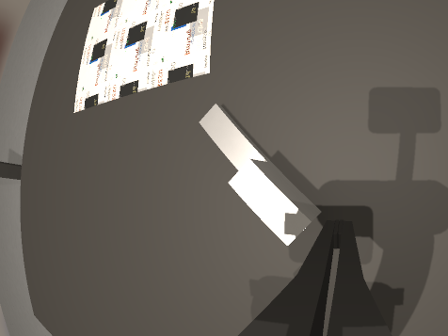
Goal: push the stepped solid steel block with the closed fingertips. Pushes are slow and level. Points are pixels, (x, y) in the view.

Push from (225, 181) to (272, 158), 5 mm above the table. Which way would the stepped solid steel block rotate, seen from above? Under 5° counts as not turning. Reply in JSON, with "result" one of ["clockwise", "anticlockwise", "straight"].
{"result": "clockwise"}
